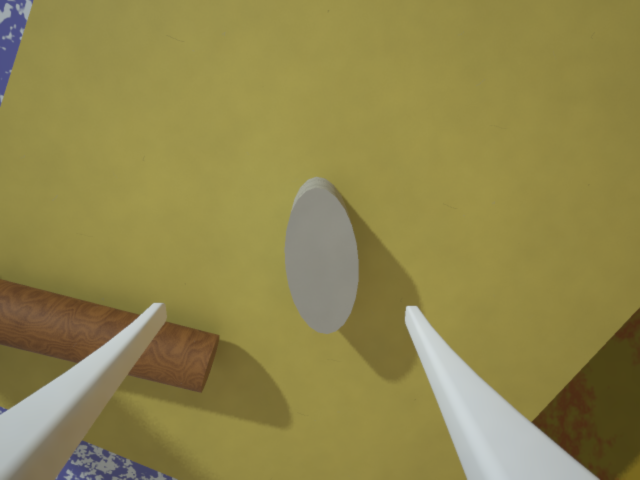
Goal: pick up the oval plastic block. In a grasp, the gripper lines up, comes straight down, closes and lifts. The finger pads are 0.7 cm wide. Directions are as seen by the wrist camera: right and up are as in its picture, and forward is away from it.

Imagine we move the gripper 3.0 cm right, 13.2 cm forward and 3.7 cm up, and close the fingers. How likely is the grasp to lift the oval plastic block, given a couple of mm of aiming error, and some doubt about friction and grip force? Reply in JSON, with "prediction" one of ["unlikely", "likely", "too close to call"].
{"prediction": "too close to call"}
